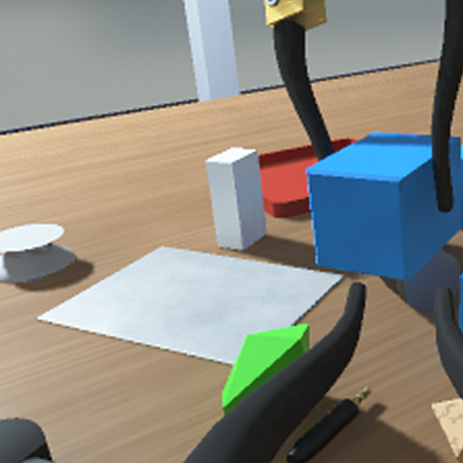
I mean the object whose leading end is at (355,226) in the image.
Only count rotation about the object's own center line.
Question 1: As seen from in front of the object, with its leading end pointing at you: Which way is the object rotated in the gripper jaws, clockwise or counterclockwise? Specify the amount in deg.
17° clockwise
